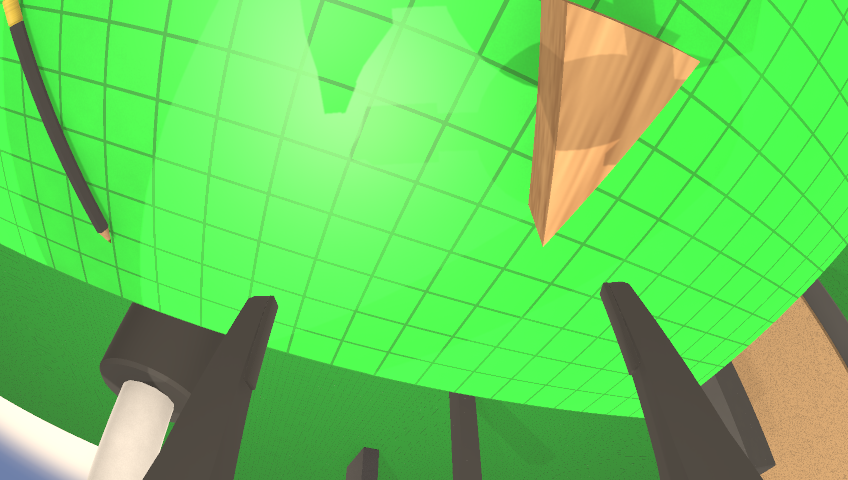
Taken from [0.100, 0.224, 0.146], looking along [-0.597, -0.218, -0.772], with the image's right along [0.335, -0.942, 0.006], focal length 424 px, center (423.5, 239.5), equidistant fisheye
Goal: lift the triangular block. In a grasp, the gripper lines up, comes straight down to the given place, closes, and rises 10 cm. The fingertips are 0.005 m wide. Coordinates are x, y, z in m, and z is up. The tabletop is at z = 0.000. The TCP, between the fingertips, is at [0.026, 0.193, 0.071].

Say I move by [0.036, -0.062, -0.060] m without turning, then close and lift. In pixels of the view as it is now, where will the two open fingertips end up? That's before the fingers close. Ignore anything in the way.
[506, 151] and [707, 154]

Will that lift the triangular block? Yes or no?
Yes
